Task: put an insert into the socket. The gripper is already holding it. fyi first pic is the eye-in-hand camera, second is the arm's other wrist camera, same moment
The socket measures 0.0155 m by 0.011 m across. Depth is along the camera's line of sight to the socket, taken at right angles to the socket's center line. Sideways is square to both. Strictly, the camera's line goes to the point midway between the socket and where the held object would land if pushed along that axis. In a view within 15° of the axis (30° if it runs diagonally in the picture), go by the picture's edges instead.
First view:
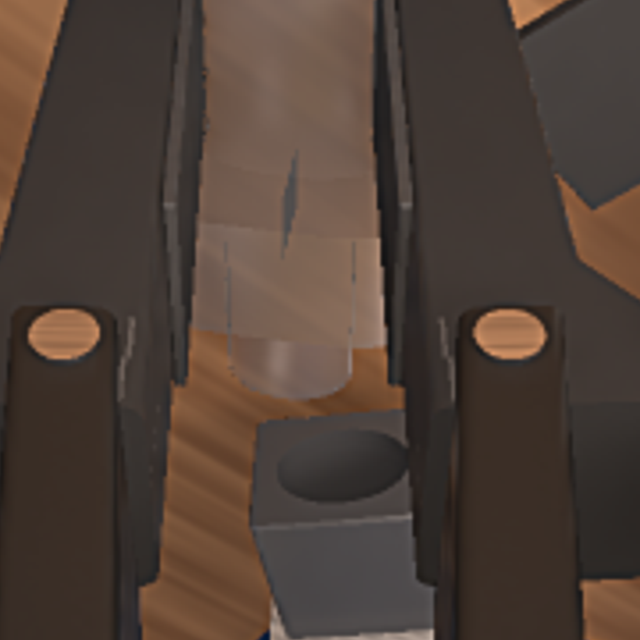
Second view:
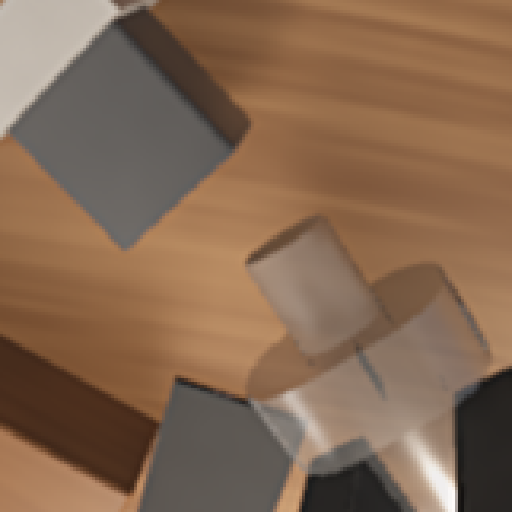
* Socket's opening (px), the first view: (342, 465)
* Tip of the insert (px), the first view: (289, 370)
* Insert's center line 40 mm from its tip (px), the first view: (289, 79)
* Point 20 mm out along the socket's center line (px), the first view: (313, 347)
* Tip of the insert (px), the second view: (282, 239)
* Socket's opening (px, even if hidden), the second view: (190, 185)
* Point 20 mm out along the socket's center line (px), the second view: (288, 287)
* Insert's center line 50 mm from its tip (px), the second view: (451, 492)
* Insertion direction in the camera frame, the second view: [-0.63, -0.66, -0.41]
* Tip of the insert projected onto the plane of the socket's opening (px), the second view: (212, 164)
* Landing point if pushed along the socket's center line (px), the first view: (312, 453)
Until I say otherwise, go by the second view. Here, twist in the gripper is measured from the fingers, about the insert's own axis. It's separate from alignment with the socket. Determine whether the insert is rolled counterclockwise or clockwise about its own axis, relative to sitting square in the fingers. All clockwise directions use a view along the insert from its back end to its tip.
Clockwise
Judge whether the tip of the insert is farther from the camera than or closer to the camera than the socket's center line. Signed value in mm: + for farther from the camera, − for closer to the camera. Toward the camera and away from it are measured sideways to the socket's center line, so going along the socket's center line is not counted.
0.9
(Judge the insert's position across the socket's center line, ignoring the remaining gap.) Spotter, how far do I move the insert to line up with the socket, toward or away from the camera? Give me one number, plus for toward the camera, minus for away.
+0.9 mm
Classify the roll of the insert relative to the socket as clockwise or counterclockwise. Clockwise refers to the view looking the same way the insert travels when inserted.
Clockwise
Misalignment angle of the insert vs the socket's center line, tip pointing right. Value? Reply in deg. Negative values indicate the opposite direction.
9.5
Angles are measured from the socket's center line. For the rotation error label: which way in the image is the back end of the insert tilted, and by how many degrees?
Left, 9.5°
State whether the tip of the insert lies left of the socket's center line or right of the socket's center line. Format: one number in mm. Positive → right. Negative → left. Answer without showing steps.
4.1
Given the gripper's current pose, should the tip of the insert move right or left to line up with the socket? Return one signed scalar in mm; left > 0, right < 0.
4.1
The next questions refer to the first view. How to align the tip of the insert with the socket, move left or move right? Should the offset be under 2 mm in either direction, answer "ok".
Right
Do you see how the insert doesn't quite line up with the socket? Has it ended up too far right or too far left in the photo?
It's ended up too far left.
